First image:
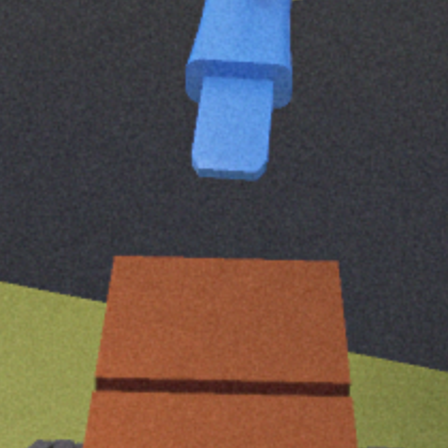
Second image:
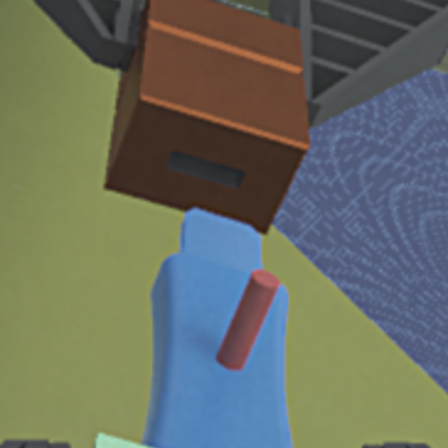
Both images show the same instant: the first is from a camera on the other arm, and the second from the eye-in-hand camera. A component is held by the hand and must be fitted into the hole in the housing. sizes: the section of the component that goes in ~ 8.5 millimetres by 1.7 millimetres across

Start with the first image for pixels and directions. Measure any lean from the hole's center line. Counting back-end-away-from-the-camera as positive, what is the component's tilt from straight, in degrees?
-10 degrees
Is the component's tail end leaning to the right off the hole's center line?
yes
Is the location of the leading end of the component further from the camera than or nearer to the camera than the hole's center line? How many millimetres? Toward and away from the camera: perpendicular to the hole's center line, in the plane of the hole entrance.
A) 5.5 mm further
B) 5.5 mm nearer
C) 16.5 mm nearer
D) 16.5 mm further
B
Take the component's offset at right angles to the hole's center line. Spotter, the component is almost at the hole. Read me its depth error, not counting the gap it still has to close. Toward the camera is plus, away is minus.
+5.5 mm
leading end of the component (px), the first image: (227, 174)
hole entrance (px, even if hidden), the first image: (225, 314)
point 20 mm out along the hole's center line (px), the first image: (228, 200)
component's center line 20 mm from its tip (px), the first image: (241, 63)
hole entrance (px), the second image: (205, 169)
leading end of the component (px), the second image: (220, 222)
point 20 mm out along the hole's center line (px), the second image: (202, 275)
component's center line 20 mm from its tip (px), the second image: (219, 319)
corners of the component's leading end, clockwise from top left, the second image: (194, 208), (250, 226), (246, 236), (190, 218)
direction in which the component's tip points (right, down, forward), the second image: [-0.02, -0.41, 0.91]
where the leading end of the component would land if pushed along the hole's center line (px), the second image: (222, 134)
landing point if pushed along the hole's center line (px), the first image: (224, 271)
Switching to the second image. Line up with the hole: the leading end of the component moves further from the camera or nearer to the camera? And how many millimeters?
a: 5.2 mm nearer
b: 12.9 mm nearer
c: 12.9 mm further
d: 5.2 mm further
d
